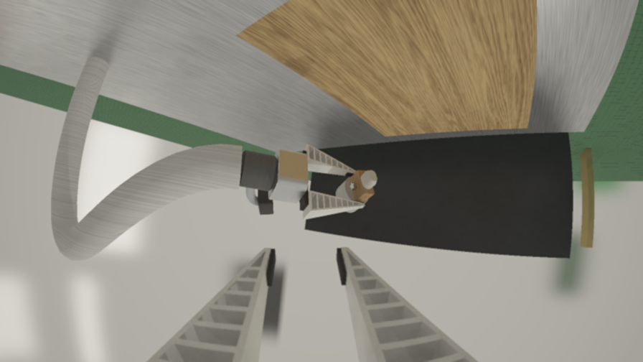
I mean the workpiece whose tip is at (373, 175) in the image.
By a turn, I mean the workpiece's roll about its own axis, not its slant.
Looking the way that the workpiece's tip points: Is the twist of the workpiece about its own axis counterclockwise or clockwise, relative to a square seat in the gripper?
clockwise
